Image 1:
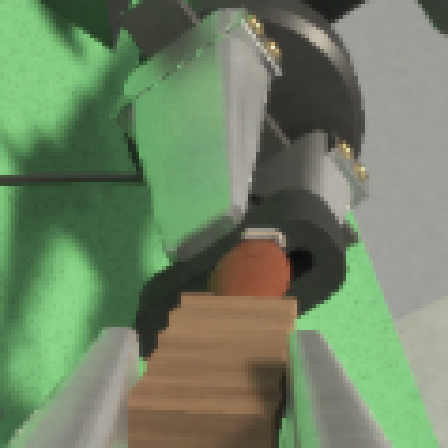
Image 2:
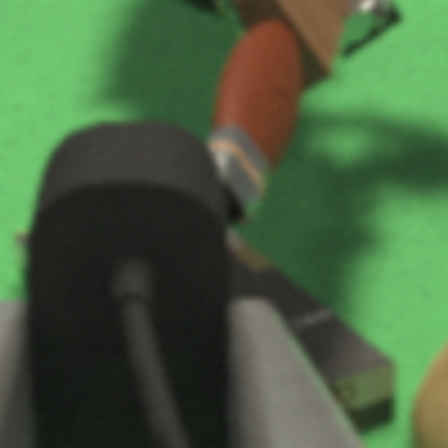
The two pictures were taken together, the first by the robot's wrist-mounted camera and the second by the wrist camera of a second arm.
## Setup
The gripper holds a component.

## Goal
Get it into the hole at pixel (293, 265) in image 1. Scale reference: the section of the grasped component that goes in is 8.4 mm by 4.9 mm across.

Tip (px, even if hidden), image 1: (263, 238)
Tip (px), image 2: (222, 202)
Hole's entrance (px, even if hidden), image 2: (137, 204)
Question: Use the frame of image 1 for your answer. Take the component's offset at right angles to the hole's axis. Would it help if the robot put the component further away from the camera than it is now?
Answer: Yes
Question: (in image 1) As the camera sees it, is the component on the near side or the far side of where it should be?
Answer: the near side
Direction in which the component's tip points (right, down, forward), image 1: [0.07, -0.25, 0.97]
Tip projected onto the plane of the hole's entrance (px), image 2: (222, 211)
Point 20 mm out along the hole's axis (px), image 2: (141, 134)
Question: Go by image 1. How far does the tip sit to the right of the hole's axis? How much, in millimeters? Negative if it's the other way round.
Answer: -5.6
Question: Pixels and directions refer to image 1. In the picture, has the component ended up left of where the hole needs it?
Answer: Yes
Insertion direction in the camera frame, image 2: [0.00, 0.42, -0.91]
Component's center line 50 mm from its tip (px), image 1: (238, 315)
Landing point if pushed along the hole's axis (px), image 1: (263, 233)
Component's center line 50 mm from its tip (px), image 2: (281, 40)
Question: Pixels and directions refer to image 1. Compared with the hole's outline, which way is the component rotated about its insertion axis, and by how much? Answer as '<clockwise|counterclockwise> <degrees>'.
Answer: clockwise 37
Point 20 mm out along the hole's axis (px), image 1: (296, 314)
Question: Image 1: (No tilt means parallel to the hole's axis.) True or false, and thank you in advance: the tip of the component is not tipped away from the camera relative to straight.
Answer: False
